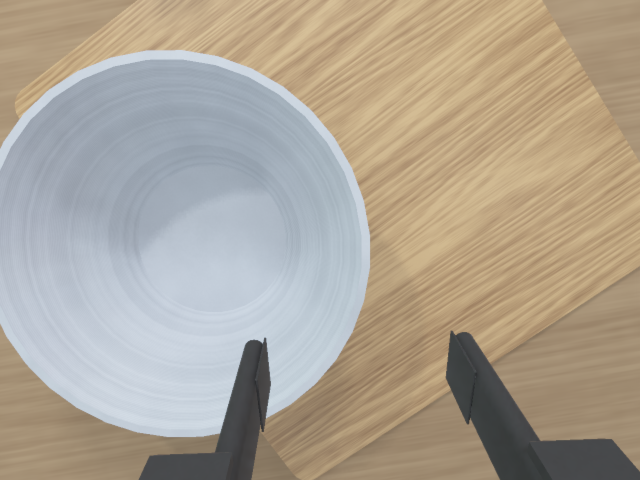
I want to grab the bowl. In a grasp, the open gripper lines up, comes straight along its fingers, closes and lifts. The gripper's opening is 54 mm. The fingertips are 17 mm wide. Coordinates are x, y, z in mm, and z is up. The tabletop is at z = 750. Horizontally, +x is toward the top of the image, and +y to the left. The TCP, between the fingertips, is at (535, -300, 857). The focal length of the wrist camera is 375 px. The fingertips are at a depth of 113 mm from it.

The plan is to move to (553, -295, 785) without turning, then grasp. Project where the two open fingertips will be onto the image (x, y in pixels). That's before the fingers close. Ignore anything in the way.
(278, 261) and (389, 257)

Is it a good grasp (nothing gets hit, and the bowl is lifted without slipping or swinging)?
No
